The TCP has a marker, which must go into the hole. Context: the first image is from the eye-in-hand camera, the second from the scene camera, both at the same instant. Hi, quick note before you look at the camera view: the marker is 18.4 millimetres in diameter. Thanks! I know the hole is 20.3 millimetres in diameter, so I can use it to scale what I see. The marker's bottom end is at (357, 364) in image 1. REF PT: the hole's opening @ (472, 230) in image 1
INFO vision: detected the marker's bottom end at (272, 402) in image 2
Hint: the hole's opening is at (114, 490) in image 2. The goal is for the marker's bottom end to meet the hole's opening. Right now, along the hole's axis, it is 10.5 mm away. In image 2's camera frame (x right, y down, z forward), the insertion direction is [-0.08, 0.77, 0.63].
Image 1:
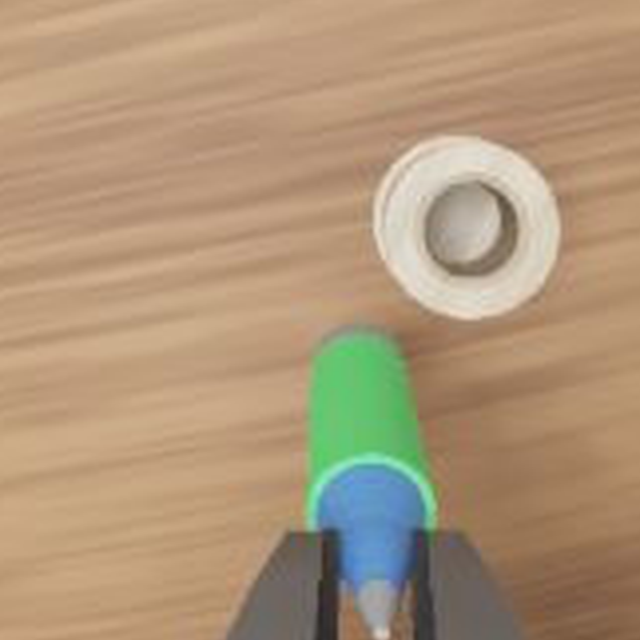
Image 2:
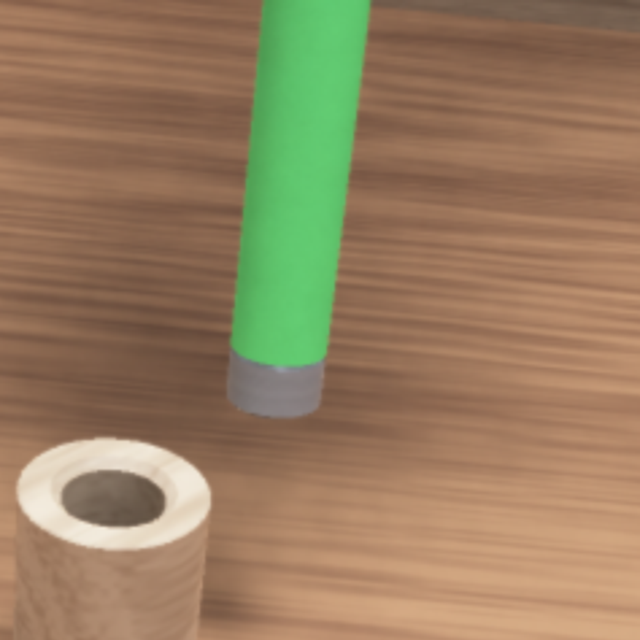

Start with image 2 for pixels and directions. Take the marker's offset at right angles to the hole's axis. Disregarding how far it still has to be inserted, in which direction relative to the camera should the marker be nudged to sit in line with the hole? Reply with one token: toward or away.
toward

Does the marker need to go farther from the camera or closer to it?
Closer to the camera, by 20.3 mm.

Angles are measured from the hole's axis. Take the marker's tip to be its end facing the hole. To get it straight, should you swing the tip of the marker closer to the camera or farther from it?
farther

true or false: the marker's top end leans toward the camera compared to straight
false

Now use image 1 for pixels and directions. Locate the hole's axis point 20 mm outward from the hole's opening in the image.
(480, 236)

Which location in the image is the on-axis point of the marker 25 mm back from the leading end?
(360, 402)

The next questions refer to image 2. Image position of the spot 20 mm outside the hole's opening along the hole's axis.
(119, 399)

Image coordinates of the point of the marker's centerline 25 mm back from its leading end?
(286, 279)

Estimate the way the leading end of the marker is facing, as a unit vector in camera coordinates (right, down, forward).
[-0.07, 0.85, 0.53]

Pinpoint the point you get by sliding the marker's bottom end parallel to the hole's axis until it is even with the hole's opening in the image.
(267, 447)

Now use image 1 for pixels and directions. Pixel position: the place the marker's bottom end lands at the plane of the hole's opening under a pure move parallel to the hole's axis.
(358, 356)

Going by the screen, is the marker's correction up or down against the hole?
The correction is up on the screen.

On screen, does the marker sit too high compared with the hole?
No
